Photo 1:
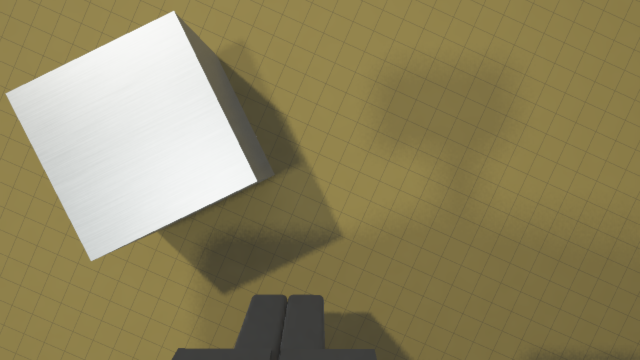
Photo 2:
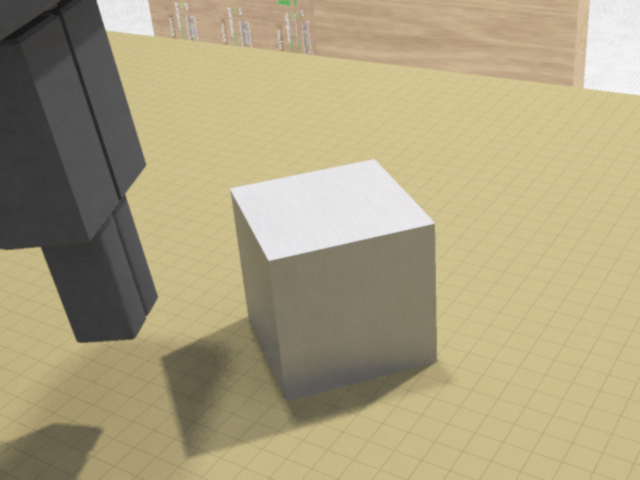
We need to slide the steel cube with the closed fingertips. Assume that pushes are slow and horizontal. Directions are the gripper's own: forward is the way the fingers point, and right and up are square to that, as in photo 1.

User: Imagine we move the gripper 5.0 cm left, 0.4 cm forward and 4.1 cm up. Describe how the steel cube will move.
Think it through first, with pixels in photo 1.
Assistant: The push goes from (287, 321) to (125, 190).
In photo 1, it goes mostly left.
The center of mass is at (163, 141). Projected to the push's height, it's at (153, 140).
The push's line passes below the center of mass.
Pushing left, below the center of mass, turns it clockwise.
Answer: It slides, and turns clockwise by about 30° (seen from above).
